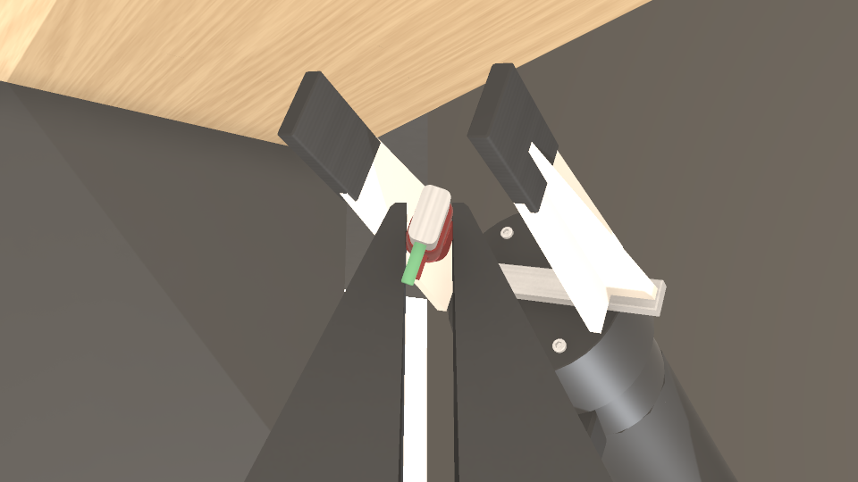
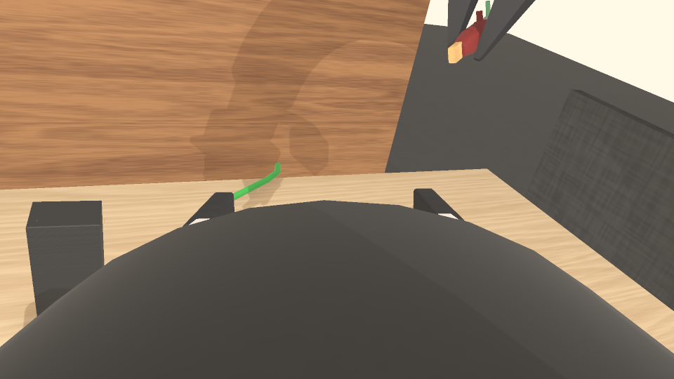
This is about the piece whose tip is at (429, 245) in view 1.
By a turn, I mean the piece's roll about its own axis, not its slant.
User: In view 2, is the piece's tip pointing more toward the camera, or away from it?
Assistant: Toward
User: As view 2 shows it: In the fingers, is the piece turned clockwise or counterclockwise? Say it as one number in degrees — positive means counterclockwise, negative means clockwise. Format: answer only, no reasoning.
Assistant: 19
